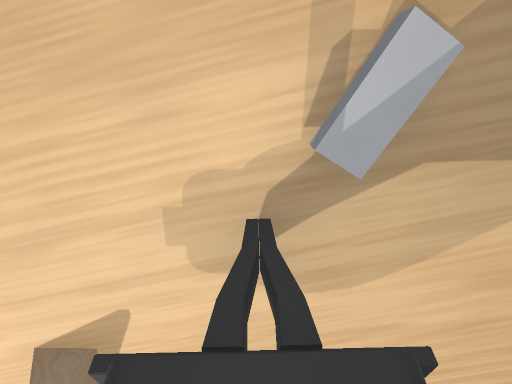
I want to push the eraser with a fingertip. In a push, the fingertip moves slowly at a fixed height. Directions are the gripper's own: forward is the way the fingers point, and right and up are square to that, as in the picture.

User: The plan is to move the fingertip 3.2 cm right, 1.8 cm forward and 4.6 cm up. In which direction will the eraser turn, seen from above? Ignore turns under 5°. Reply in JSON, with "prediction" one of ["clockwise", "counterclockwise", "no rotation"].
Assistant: {"prediction": "clockwise"}

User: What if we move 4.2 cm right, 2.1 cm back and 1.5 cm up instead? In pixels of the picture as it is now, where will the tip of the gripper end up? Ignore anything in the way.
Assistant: [364, 243]
